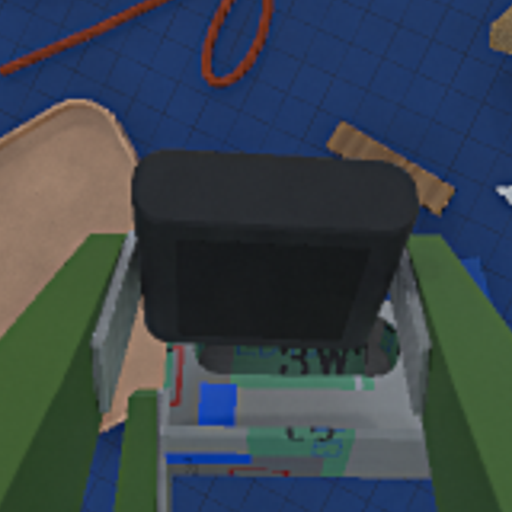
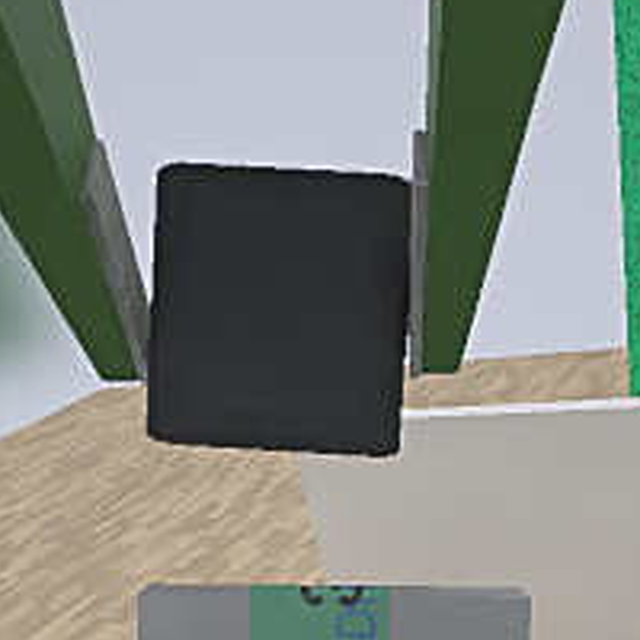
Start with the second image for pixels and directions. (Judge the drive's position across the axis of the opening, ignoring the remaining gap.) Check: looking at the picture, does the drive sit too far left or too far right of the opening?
Too far left
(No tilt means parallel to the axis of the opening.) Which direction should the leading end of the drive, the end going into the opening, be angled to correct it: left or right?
right
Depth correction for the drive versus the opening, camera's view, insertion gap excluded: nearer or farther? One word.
farther
